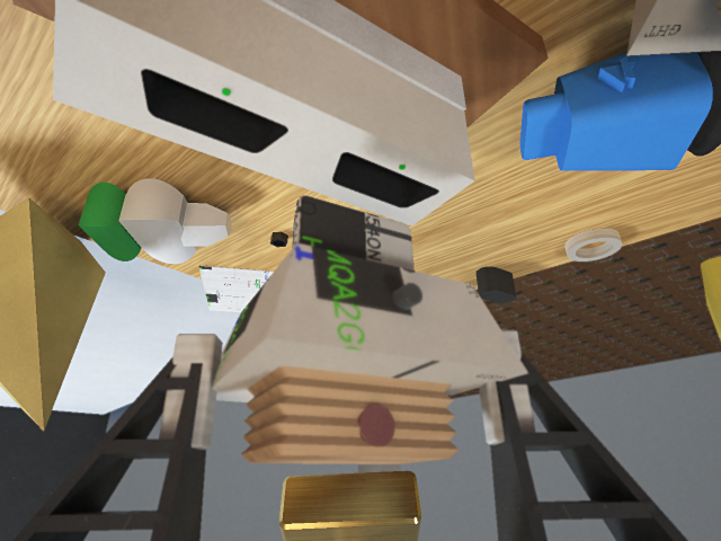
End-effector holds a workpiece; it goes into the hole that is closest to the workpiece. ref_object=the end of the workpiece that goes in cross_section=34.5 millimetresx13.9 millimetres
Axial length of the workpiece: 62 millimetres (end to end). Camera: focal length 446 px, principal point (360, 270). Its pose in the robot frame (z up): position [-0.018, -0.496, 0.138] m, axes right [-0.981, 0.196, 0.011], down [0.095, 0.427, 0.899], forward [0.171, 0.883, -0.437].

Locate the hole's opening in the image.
(382, 184)

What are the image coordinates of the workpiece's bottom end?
(348, 222)

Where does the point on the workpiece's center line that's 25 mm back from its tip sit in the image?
(348, 304)

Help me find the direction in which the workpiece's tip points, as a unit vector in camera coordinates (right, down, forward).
[-0.02, -0.89, 0.45]

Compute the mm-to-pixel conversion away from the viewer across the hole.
2.0

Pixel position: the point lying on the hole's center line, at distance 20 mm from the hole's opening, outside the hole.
(384, 242)

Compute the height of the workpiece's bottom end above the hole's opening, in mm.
15

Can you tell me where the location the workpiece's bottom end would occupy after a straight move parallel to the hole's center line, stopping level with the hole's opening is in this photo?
(348, 179)

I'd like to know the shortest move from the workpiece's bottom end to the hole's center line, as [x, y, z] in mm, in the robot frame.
[-9.5, 4.6, 0.0]

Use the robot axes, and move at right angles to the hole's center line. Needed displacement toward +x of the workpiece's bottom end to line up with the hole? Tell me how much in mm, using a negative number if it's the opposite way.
-9

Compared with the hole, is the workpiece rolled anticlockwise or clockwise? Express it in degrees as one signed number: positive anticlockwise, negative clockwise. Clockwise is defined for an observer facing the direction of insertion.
+4.2

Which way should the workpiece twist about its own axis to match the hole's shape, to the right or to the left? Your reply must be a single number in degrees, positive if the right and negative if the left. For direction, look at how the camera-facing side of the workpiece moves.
+4.2

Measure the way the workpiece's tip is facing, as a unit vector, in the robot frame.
[0.01, 0.01, -1.00]

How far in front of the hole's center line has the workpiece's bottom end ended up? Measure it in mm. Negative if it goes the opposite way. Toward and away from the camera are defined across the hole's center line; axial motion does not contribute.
+3

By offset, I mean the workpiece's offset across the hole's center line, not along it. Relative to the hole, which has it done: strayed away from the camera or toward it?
toward

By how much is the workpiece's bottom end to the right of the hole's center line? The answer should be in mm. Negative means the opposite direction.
-10

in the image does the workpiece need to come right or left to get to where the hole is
right
